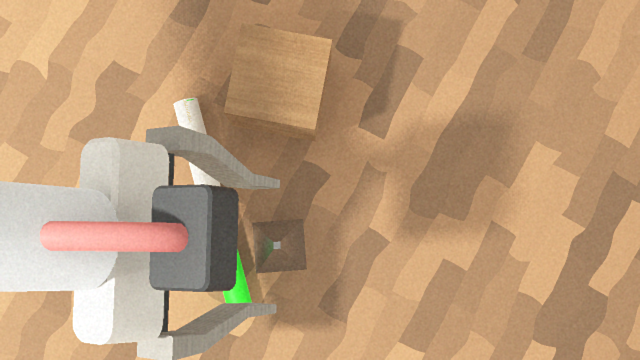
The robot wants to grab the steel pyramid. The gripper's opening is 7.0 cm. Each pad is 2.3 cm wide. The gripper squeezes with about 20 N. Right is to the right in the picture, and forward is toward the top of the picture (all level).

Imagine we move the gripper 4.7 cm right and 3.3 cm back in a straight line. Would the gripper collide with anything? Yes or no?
No
